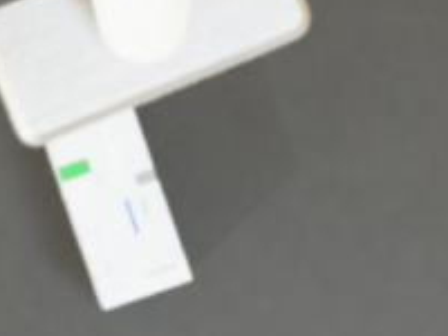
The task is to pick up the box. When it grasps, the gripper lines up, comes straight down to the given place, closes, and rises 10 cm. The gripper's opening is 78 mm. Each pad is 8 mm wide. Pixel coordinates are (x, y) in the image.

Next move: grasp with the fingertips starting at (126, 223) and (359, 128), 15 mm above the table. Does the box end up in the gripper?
No.
